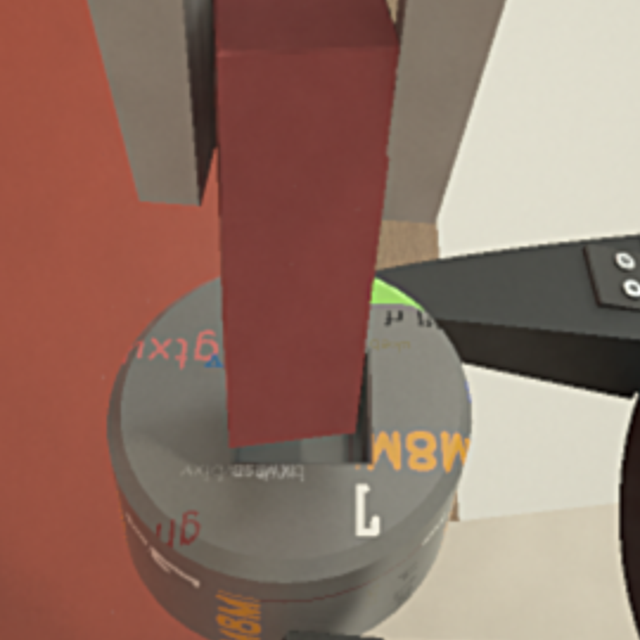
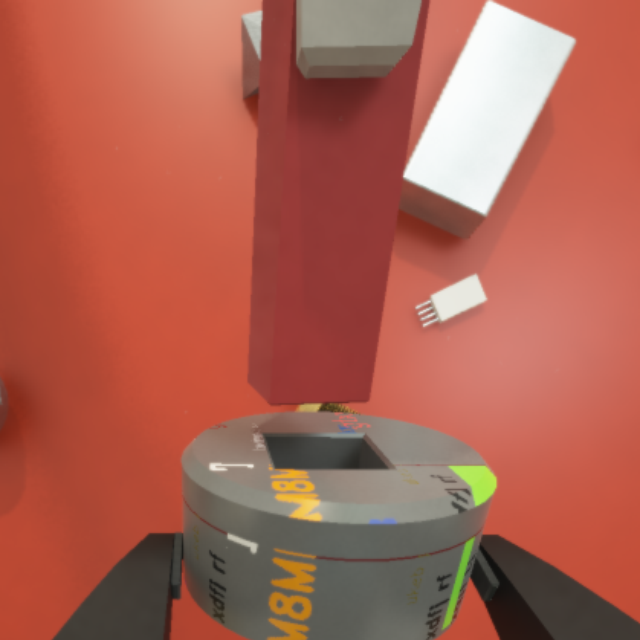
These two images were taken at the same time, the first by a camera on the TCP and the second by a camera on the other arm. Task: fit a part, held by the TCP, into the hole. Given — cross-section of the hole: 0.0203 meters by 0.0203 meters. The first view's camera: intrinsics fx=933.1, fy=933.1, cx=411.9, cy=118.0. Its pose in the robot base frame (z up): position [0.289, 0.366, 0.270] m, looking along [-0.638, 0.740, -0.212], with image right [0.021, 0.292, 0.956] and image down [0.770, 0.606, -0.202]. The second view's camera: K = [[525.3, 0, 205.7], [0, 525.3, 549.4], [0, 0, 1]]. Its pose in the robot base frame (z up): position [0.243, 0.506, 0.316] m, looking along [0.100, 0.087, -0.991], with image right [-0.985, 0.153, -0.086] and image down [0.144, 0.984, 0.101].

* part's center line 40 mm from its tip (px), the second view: [329, 119]
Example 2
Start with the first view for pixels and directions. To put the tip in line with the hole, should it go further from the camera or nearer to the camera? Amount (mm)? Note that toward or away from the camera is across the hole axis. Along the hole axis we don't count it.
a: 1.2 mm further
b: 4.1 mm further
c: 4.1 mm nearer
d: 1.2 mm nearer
b
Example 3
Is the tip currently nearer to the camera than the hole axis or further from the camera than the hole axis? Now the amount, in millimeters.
nearer, 4.1 mm
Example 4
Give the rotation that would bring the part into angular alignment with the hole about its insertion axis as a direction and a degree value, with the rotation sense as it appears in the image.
clockwise 8 deg
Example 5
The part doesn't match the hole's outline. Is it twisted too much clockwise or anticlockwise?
anticlockwise
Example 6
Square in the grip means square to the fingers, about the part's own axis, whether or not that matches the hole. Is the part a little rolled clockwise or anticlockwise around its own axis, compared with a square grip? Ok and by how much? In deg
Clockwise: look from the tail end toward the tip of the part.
anticlockwise, 12°
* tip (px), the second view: [304, 392]
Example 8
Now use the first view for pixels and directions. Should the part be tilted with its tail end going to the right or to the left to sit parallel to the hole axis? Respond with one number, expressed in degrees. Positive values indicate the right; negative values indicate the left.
0
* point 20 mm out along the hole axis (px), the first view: [309, 324]
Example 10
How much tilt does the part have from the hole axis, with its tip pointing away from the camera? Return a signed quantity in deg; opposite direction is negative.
0
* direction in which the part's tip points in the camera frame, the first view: [-0.11, 0.76, 0.64]
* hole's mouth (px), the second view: [323, 449]
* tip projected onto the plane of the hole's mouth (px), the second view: [299, 444]
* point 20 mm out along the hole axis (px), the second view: [336, 337]
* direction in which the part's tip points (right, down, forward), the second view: [0.00, 0.87, 0.49]
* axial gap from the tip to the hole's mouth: 10.0 mm
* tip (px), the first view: [286, 388]
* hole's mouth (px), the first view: [304, 402]
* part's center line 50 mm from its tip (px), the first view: [296, 136]
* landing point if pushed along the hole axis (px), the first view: [285, 424]
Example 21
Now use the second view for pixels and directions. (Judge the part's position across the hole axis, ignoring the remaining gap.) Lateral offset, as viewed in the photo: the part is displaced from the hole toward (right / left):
Left
